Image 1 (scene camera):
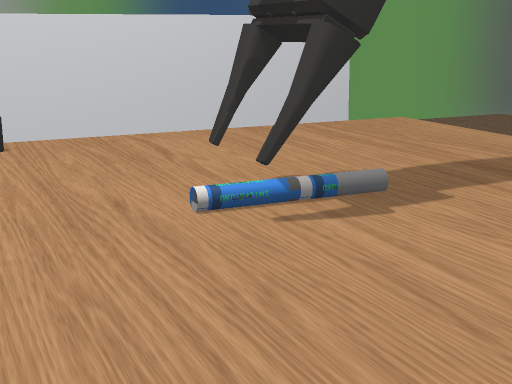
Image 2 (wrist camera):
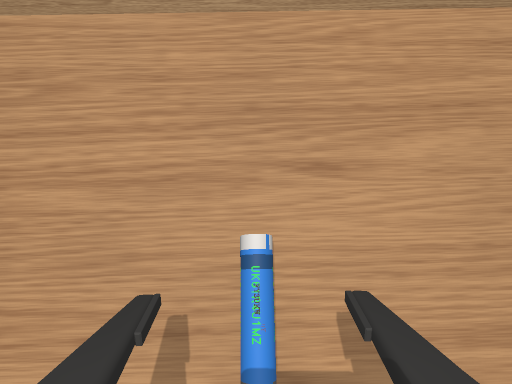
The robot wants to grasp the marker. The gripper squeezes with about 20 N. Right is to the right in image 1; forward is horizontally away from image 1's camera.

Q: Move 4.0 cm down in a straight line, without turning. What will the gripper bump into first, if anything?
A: The table
